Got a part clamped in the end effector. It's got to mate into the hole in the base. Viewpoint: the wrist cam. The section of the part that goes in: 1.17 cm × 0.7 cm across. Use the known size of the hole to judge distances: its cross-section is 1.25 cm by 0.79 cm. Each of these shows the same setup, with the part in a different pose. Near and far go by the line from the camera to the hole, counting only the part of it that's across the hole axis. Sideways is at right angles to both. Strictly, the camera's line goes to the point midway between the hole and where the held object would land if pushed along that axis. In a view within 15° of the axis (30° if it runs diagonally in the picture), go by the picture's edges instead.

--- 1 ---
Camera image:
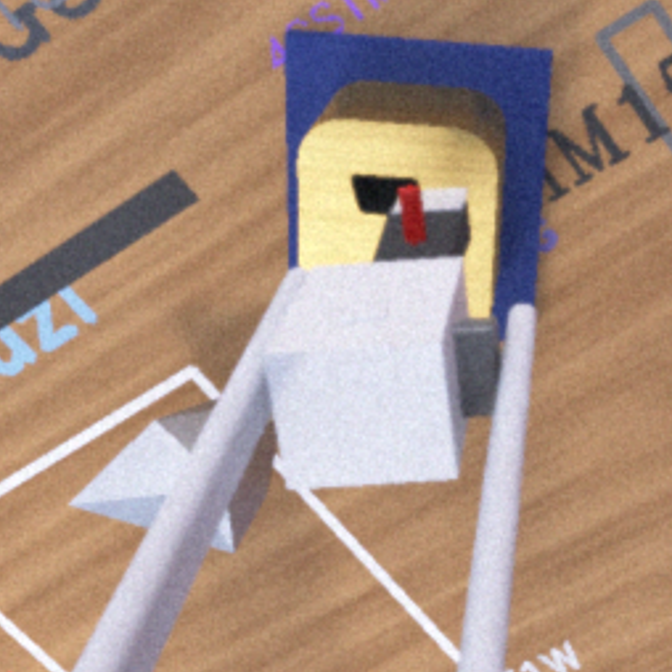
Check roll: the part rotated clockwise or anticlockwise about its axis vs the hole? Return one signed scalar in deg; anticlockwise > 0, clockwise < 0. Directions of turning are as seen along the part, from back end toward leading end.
8.5

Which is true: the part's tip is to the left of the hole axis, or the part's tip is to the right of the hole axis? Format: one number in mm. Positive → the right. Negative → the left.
9.1

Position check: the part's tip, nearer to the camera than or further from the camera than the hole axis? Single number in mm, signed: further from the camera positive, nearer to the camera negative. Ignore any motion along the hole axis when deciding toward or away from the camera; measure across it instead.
-6.2
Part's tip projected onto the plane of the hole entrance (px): [443, 183]

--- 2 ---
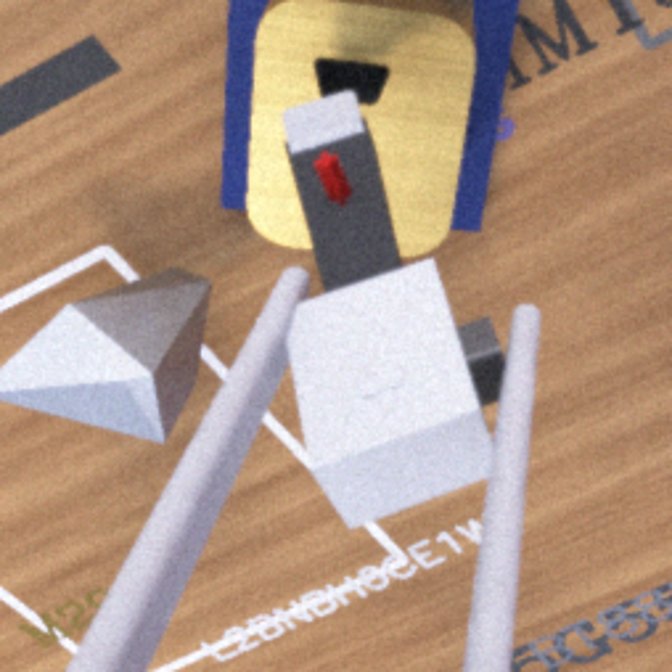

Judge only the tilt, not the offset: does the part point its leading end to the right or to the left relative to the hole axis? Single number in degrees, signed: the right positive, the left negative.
-17.7

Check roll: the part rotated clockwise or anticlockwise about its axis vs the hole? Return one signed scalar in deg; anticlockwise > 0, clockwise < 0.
20.1

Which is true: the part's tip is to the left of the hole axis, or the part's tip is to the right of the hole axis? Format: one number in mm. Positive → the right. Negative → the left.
-3.3

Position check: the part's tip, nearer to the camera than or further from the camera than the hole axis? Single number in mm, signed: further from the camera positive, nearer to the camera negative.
2.1
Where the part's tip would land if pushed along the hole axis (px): [328, 89]

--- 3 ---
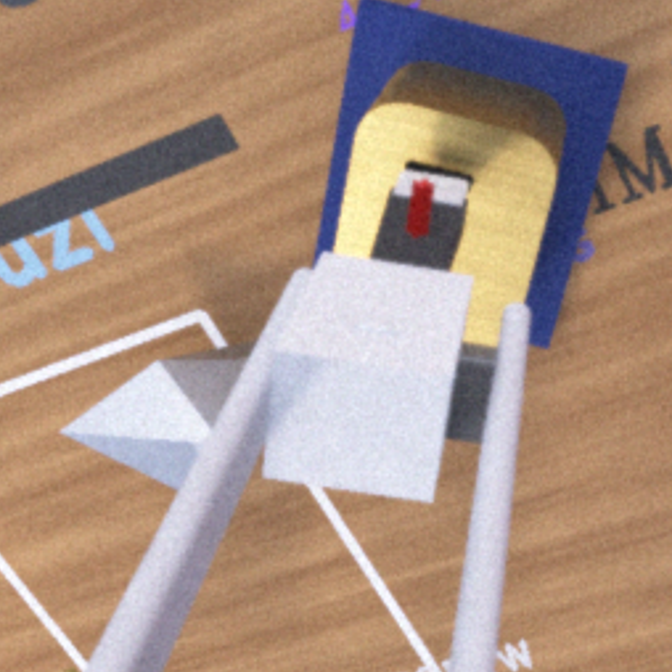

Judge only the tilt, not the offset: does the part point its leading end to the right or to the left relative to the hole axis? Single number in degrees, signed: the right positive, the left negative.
-2.7

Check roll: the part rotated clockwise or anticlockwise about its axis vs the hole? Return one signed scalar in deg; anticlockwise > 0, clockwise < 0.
3.7

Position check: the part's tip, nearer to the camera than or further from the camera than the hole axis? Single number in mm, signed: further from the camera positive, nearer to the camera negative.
-1.5
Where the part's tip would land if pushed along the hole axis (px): [439, 179]

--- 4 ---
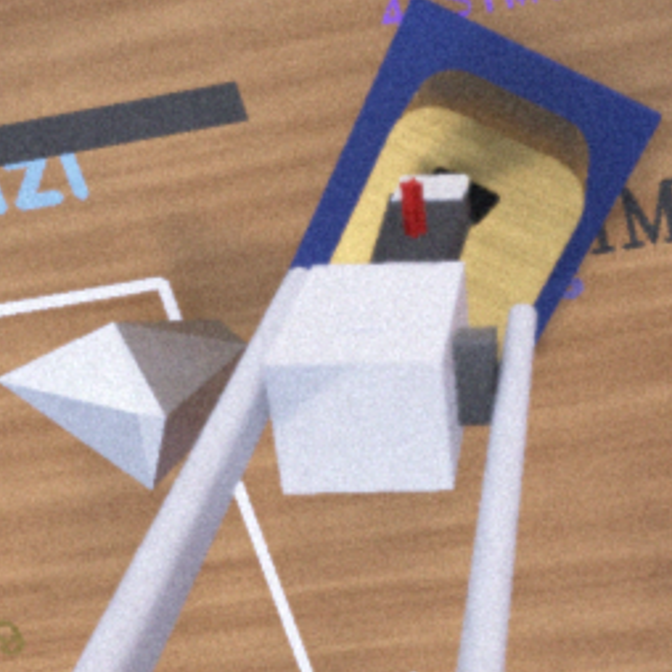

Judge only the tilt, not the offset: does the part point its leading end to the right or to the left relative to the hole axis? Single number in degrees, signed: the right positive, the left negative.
-2.7

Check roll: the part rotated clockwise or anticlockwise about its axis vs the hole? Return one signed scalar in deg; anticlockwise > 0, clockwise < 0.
28.1

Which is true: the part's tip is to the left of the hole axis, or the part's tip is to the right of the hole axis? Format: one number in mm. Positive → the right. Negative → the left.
-4.1

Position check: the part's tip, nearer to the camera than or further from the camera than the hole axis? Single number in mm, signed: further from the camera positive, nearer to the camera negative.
-0.3
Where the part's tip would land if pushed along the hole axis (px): [438, 188]

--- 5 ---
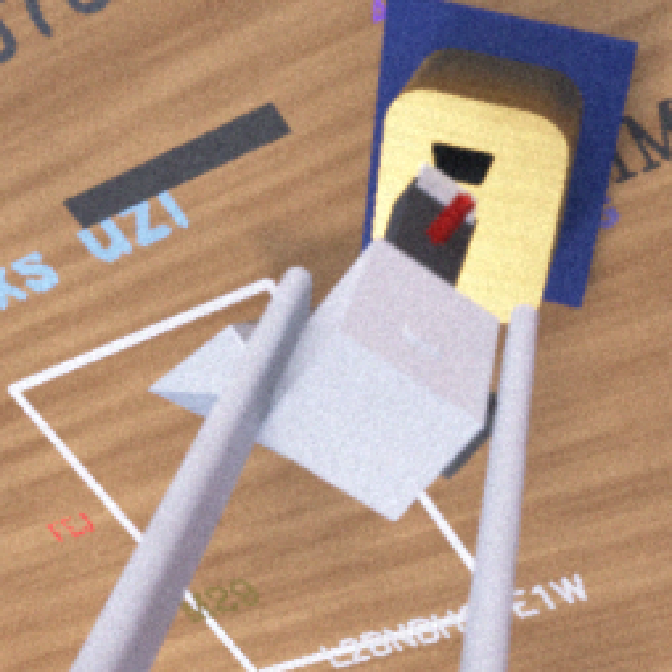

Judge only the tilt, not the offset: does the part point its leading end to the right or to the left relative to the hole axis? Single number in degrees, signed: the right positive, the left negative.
-4.6

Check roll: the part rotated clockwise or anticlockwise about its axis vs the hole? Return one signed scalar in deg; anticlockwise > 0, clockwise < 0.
-28.2

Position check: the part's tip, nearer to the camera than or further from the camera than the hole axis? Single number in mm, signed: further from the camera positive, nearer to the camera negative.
-6.4
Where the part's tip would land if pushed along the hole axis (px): [470, 137]

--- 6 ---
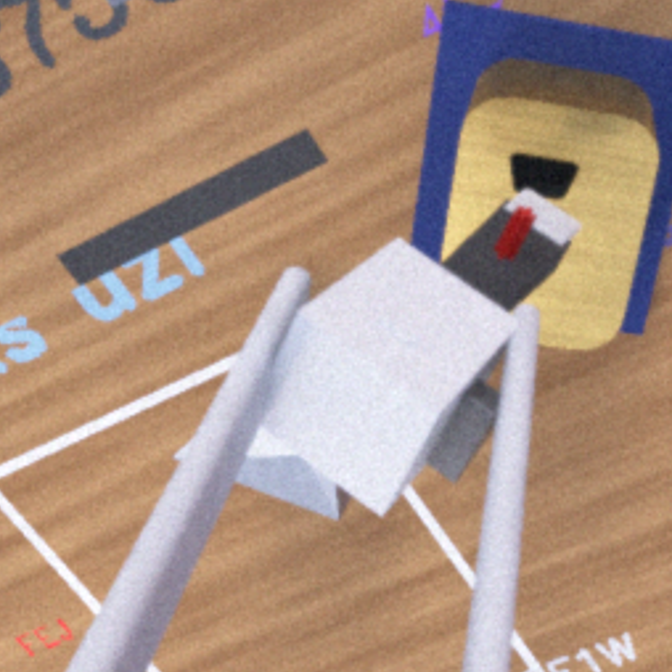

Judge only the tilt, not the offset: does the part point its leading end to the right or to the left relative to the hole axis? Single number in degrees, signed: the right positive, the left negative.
20.0

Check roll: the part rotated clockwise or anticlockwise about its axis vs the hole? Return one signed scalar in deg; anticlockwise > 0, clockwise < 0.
-16.8

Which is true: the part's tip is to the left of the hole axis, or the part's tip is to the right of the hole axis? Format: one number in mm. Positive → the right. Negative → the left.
1.5

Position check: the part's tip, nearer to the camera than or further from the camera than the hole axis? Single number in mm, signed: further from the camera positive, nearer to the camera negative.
2.4
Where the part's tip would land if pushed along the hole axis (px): [548, 190]

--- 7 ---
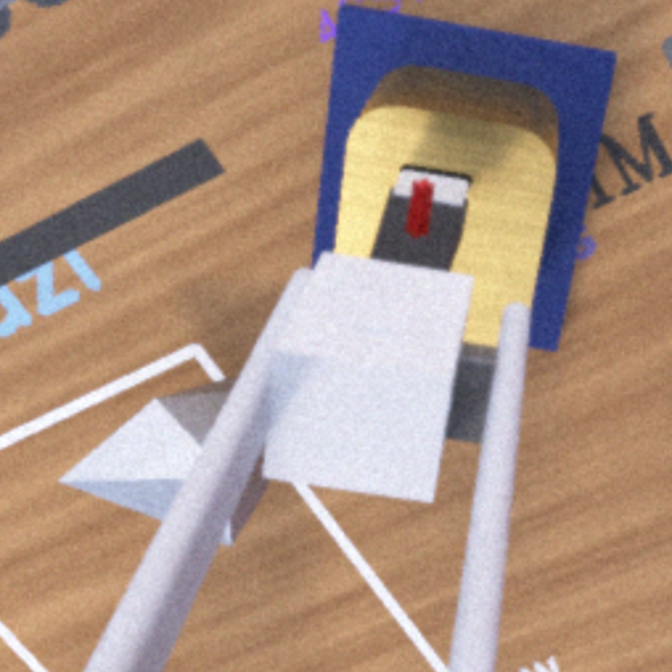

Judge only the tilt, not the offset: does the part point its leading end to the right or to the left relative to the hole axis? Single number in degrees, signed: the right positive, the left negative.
0.0

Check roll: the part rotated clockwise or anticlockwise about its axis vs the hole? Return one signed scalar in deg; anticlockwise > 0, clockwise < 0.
0.0

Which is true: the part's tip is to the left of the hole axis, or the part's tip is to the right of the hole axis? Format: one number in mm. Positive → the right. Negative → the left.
0.0

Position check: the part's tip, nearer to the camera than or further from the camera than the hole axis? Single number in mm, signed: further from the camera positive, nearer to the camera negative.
0.0
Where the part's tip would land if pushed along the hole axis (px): [434, 189]

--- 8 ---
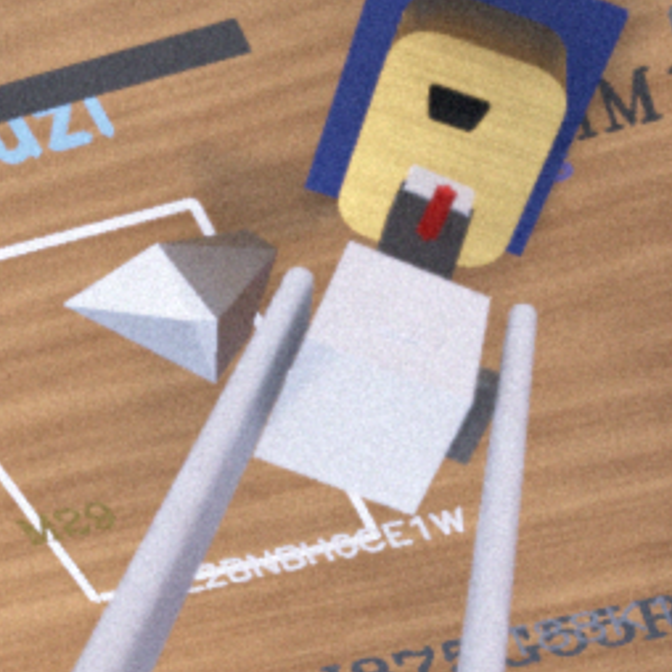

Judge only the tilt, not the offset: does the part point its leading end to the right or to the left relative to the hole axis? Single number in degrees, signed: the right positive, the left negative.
2.6

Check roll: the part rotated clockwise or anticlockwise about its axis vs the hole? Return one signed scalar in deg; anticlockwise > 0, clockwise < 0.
-3.6

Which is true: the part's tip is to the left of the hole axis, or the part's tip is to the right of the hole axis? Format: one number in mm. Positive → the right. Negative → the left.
-0.2

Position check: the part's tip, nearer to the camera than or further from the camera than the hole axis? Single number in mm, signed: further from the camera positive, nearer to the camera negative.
1.8
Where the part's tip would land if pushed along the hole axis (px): [452, 117]
